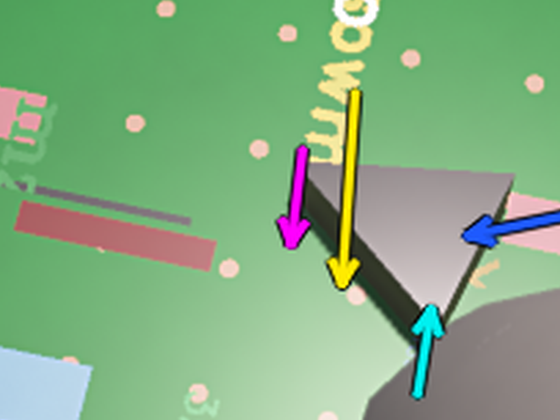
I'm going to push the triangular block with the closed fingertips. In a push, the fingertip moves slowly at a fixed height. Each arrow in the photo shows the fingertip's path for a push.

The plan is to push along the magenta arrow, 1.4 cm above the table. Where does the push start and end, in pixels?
From (302, 149) to (291, 243)

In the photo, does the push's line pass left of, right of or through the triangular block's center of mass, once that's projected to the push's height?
Left of it

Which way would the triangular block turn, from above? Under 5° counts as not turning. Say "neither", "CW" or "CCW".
CCW
